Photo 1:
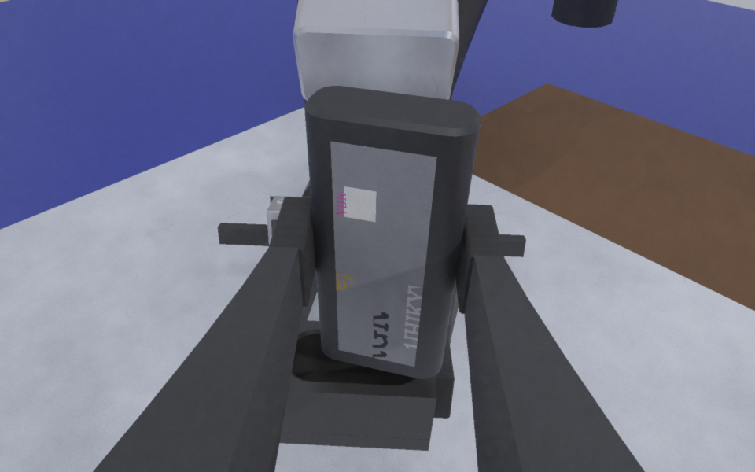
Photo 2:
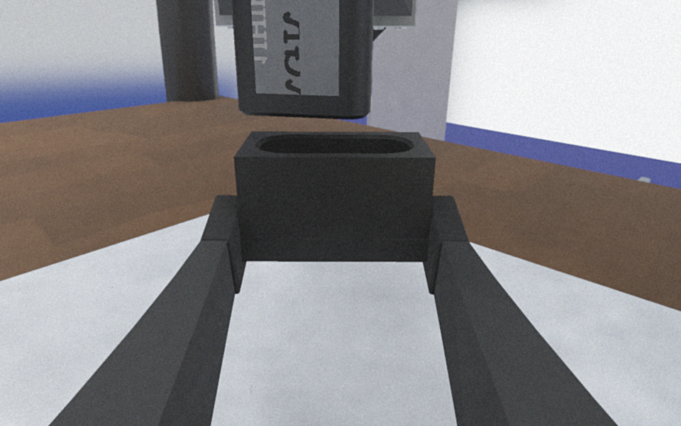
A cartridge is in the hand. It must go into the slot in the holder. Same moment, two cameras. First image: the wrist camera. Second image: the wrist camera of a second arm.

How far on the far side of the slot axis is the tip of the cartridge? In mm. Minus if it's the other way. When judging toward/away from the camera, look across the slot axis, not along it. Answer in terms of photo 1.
-3

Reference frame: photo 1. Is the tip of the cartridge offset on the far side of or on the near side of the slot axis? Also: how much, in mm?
3 mm to the near side

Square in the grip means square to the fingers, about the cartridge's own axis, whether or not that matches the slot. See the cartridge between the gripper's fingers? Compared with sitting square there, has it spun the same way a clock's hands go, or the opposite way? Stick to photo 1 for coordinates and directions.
It has spun the same way as a clock's hands, by 12°.

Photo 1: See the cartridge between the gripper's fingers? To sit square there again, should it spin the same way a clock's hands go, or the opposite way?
It should spin the opposite way to a clock's hands, by 12°.

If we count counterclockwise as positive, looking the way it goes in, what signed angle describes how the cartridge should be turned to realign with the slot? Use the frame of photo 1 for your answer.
12°

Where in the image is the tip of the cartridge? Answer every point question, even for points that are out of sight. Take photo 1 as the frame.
[381, 352]

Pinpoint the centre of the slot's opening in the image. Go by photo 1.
[354, 356]

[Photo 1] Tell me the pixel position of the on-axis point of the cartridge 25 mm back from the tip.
[384, 279]

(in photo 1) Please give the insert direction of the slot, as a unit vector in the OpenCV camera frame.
[-0.02, 0.77, 0.64]

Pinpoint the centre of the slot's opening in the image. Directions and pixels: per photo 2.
[334, 143]

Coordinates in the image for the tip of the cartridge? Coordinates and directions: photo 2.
[304, 113]

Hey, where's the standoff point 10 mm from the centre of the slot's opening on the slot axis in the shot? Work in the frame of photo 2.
[335, 97]

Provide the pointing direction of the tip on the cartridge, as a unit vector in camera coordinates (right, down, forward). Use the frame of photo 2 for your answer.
[0.00, 0.93, 0.38]

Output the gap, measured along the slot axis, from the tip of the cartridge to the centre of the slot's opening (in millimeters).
6

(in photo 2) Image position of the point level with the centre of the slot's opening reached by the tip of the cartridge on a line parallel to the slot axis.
[304, 139]

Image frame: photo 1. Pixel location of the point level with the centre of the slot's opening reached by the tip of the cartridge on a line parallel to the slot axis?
[381, 367]

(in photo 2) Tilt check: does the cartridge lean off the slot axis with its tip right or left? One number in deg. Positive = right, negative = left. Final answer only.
0
